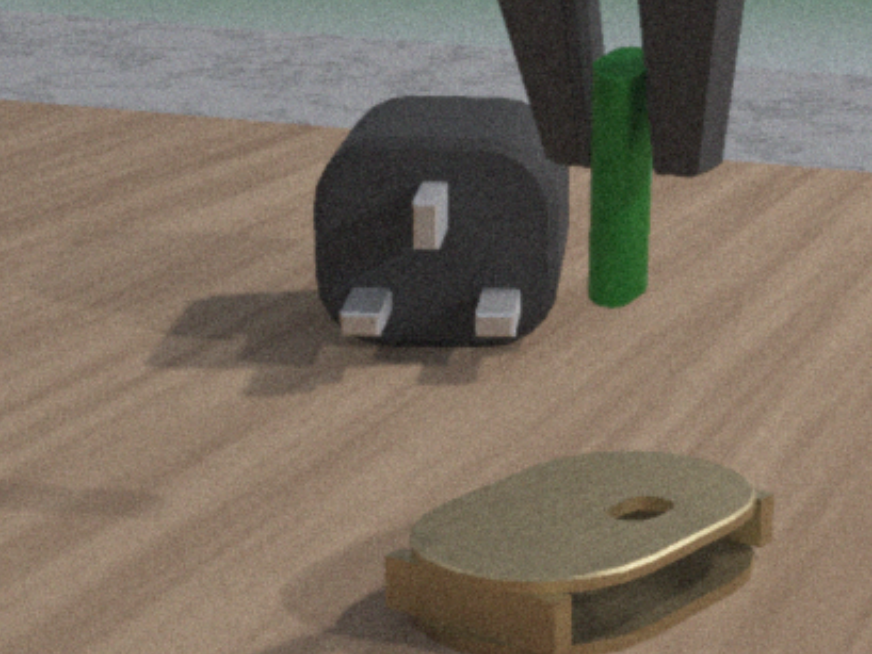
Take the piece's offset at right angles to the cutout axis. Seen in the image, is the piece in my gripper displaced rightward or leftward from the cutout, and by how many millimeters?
Leftward, 3.0 mm
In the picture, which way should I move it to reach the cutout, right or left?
right
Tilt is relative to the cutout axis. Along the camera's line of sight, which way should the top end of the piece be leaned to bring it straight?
Away from the camera
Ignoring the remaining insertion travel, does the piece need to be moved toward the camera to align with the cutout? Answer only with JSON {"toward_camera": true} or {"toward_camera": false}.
{"toward_camera": true}
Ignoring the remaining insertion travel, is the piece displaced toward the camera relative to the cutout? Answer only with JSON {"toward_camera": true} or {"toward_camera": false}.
{"toward_camera": false}
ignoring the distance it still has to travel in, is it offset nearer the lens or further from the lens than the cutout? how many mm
further from the lens, 1.7 mm
